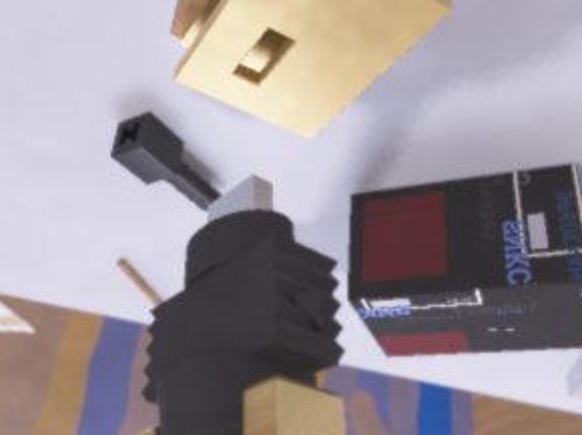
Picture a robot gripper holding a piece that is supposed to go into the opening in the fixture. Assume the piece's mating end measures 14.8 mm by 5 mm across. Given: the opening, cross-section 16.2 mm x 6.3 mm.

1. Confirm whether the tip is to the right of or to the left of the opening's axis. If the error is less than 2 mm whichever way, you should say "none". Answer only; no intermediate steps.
none
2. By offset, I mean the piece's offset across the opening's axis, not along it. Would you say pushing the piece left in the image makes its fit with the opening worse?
Yes
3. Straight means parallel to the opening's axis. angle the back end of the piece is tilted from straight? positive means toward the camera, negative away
+4°
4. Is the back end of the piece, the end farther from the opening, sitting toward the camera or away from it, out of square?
Toward the camera
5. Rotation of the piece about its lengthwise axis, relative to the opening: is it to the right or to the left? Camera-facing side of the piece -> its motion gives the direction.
Right
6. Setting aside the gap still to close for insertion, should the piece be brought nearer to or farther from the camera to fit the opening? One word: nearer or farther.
nearer
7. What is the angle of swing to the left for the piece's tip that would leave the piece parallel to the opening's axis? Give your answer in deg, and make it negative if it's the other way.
-5
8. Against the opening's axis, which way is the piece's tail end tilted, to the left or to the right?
Right
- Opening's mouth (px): x=262, y=58
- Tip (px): x=239, y=194
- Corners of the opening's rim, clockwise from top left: x=268, y=29, x=295, y=42, x=257, y=85, x=232, y=73
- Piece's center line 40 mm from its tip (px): x=236, y=385
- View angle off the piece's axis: 54°
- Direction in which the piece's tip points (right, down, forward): [-0.01, -0.84, 0.55]
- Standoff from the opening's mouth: 0.0313 m
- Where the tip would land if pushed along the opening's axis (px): x=254, y=77
